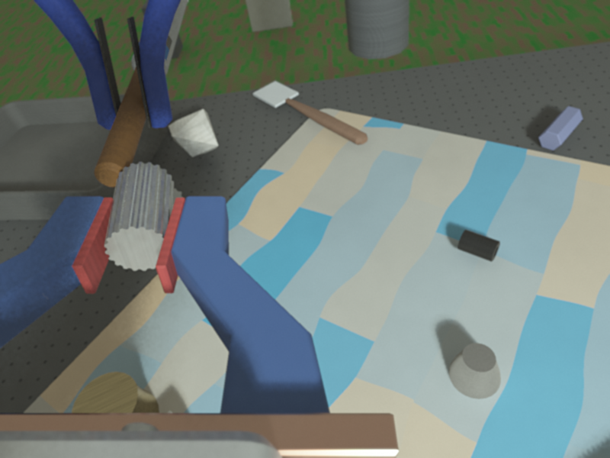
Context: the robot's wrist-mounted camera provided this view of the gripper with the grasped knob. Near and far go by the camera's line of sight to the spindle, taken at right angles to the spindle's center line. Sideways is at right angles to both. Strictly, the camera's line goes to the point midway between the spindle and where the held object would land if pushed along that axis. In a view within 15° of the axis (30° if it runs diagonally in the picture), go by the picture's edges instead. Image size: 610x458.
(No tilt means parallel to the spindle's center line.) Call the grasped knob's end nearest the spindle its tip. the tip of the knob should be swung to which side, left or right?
right
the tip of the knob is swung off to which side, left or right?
left
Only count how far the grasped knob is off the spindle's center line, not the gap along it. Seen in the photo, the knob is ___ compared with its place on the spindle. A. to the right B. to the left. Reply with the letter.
A
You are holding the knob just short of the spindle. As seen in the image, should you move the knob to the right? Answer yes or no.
No
